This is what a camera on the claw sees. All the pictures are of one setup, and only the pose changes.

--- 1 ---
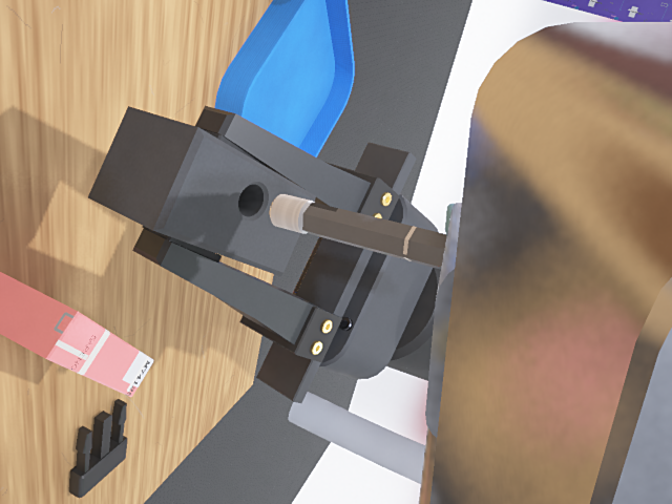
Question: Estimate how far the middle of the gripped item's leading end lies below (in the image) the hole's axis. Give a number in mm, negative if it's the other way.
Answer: 0

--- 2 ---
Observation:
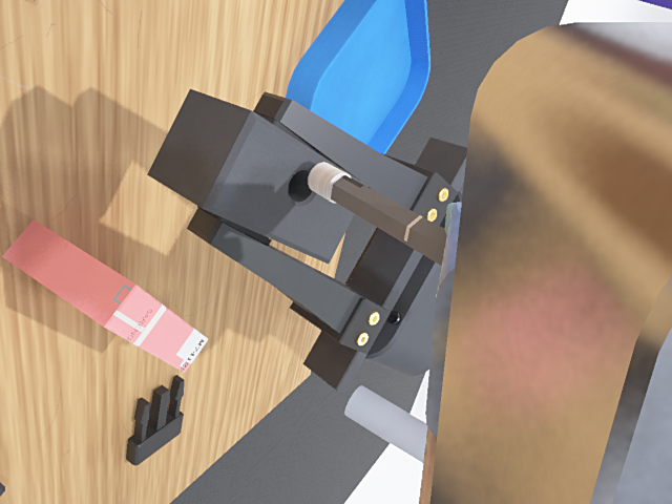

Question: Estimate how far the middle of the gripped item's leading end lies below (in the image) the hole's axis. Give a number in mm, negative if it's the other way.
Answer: -4

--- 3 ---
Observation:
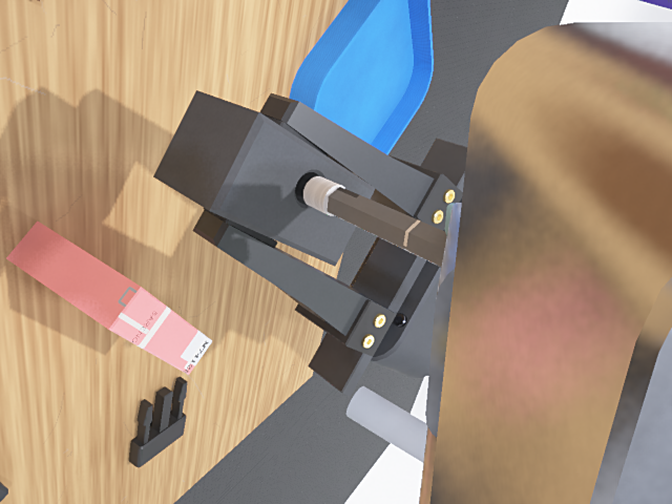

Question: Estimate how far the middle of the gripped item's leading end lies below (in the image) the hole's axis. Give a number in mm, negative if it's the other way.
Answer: 0

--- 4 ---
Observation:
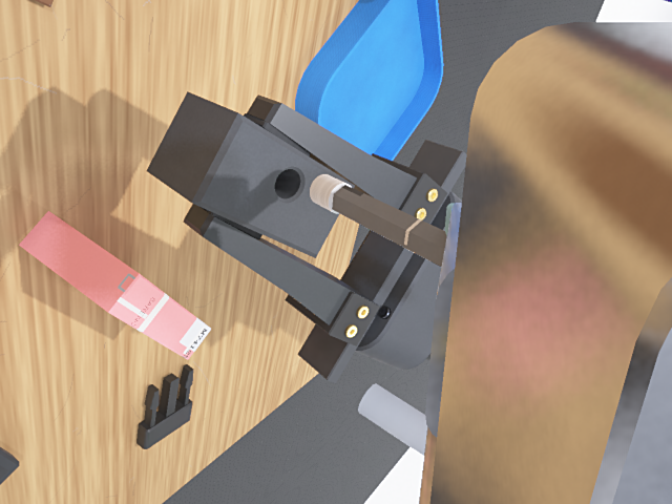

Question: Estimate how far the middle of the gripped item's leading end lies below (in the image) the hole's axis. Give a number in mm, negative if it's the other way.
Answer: -3

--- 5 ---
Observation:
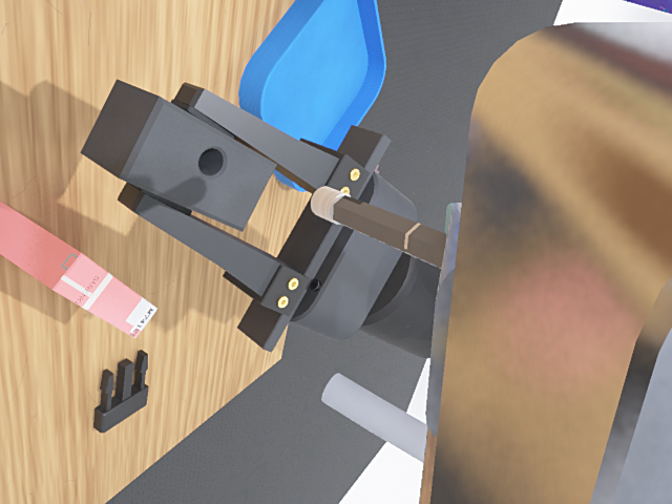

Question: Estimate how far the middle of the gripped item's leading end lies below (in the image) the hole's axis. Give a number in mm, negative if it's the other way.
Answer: -4

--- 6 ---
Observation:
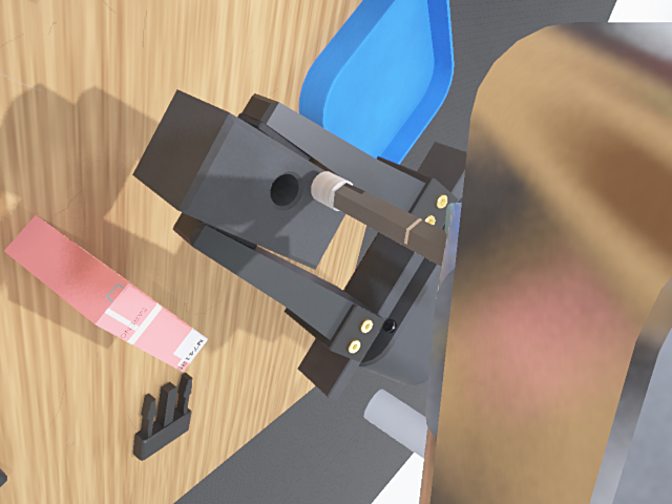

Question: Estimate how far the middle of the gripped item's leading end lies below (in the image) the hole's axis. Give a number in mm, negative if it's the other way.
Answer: -6

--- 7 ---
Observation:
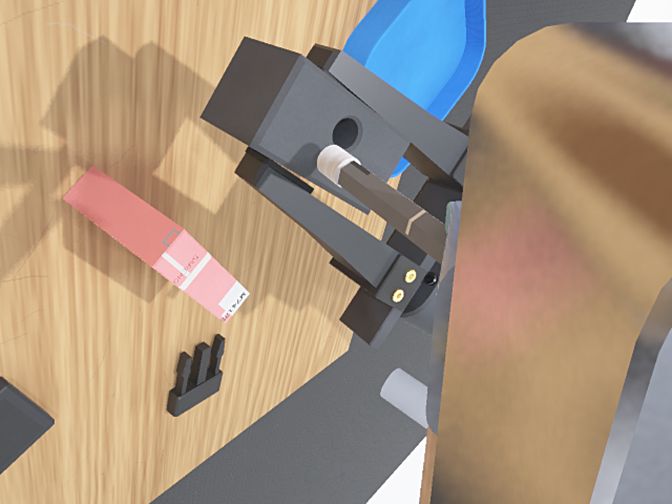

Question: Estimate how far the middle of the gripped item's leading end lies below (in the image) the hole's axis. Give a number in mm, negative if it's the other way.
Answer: 8
